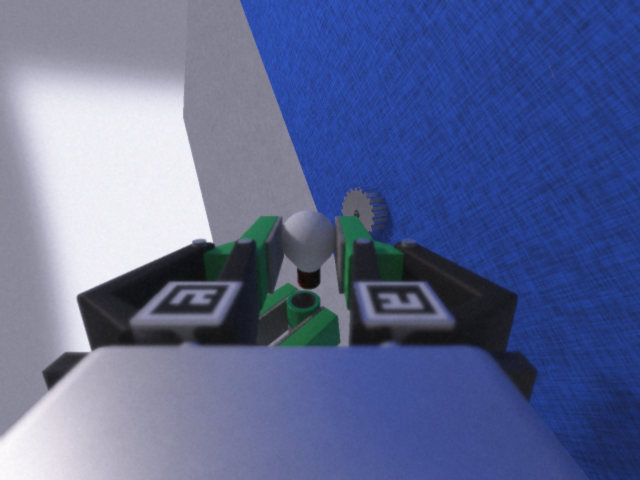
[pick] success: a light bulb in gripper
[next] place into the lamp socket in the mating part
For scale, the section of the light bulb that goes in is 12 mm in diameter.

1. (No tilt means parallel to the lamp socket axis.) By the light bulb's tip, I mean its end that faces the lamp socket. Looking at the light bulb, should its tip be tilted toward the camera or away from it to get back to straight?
toward
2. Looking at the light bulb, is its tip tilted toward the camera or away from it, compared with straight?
away
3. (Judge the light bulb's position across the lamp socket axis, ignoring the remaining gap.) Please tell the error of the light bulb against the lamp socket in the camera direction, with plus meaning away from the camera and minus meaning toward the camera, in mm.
+1.7 mm
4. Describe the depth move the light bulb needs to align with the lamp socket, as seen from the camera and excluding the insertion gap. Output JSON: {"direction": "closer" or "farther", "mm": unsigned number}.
{"direction": "closer", "mm": 1.7}
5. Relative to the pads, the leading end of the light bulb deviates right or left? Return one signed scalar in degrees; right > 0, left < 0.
-0.6
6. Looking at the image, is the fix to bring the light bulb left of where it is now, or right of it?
The fix is to bring it left.
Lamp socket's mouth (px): (303, 300)
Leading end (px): (308, 282)
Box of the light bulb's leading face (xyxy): [297, 274, 320, 289]
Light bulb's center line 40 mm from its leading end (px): (308, 215)
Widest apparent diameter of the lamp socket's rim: 25 px
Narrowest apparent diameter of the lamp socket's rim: 16 px
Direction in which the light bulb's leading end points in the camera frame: [-0.01, 0.81, 0.58]
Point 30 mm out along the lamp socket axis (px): (302, 250)
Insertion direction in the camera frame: [0.00, 0.88, 0.47]
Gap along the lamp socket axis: 10.3 mm
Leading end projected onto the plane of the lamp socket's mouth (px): (309, 298)
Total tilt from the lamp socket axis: 7.9 deg
